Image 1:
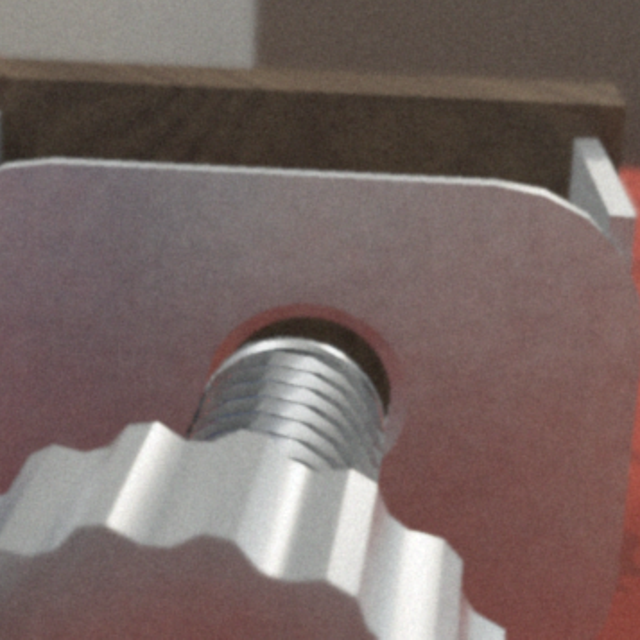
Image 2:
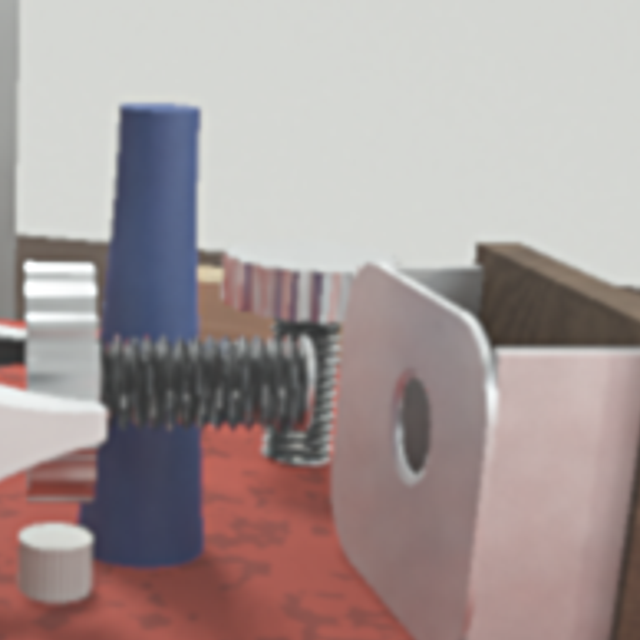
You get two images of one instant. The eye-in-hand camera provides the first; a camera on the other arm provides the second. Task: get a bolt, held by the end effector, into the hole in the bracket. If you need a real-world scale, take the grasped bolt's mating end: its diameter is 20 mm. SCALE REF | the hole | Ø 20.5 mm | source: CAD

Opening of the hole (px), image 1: (306, 397)
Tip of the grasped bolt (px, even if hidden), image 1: (293, 419)
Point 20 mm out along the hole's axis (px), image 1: (299, 483)
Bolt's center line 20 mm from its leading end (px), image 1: (261, 525)
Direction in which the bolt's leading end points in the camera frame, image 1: [0.20, -0.29, 0.94]
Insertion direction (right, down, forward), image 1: [0.09, -0.28, 0.96]
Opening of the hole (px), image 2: (409, 426)
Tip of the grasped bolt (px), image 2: (307, 384)
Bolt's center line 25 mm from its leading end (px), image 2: (186, 384)
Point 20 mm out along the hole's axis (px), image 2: (317, 427)
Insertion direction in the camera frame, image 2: [0.99, -0.02, 0.15]
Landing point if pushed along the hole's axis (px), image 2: (412, 383)
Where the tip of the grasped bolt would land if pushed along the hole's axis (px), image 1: (301, 328)
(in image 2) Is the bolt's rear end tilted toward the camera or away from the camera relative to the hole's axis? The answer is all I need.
Away
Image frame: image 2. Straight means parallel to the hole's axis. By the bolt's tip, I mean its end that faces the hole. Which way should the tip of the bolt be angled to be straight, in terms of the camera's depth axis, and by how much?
Away from the camera, 6°
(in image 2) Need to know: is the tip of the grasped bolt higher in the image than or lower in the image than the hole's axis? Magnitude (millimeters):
Higher, 8.9 mm
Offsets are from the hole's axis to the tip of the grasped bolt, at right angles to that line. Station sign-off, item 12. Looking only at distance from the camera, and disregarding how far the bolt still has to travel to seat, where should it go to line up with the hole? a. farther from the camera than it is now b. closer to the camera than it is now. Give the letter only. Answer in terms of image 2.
a
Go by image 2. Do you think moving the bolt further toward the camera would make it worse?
Yes
